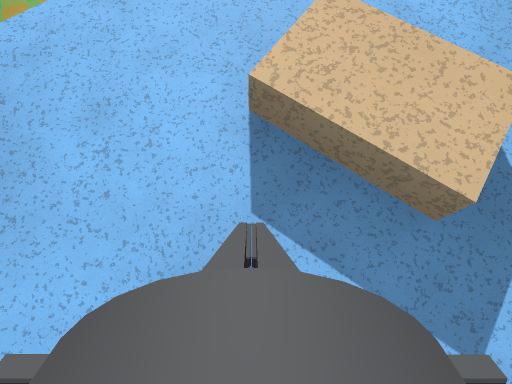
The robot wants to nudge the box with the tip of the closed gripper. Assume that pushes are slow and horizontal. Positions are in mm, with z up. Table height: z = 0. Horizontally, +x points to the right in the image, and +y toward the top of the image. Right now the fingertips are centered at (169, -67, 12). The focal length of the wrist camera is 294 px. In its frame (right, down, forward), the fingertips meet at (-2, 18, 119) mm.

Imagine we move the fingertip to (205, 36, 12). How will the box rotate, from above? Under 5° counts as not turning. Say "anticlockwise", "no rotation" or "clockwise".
clockwise

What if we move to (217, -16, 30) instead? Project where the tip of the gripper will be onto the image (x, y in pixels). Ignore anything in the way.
(367, 106)

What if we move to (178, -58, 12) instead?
(272, 217)

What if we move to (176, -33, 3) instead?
(265, 171)

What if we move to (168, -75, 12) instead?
(246, 257)
